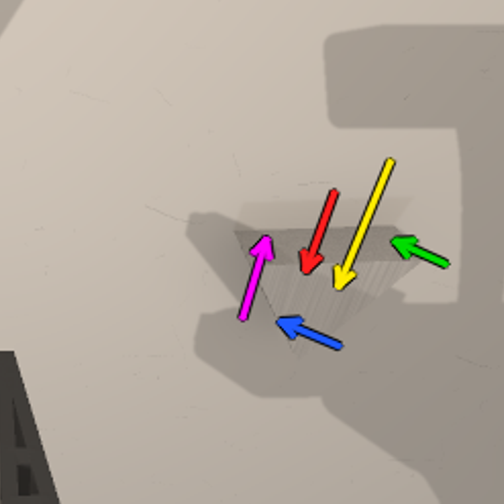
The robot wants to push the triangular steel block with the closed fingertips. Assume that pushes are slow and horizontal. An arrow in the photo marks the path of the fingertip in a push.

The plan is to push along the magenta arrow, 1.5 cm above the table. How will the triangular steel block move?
It slides, and turns clockwise by about 20° (seen from above).
